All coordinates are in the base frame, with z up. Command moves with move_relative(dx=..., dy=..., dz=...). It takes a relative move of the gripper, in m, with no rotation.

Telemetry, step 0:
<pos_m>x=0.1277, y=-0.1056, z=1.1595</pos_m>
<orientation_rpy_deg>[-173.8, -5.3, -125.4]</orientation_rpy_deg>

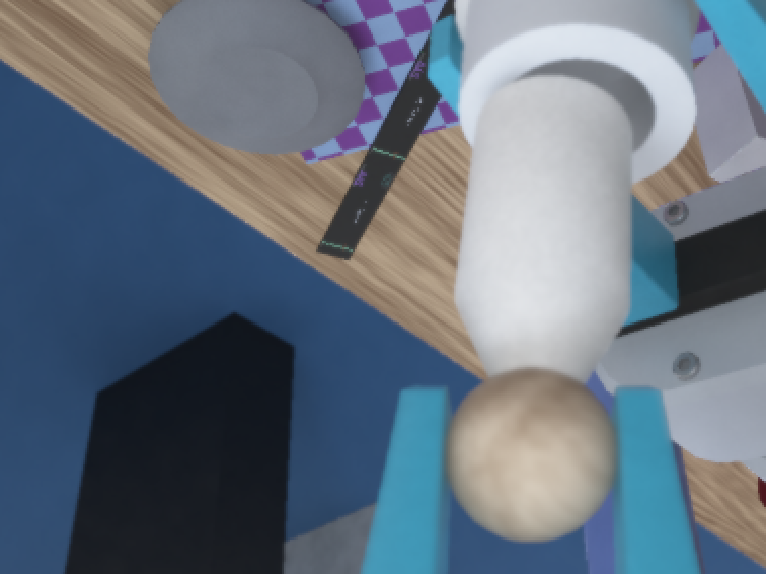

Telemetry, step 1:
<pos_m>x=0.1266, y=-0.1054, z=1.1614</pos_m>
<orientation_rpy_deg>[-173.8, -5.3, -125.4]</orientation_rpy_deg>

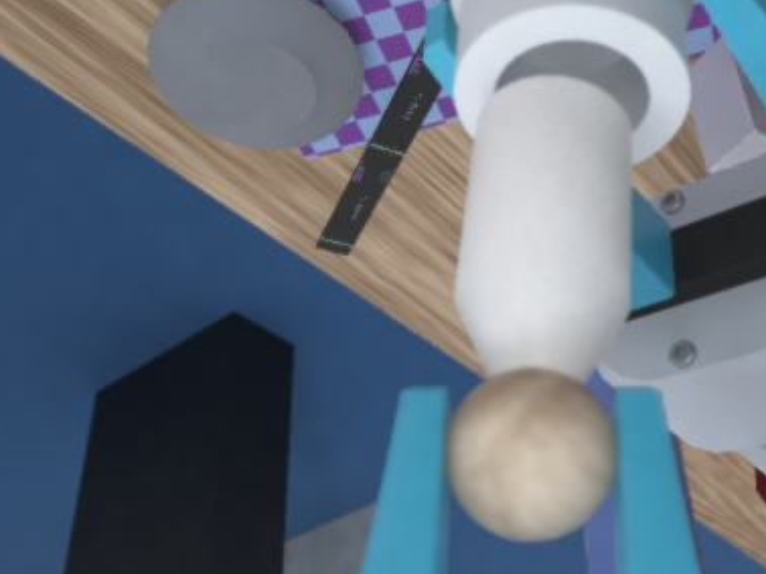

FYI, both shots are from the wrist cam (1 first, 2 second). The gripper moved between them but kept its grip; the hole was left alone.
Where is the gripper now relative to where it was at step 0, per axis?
x=-0.0011, y=0.0002, z=0.0019
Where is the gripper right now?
x=0.1266, y=-0.1054, z=1.1614
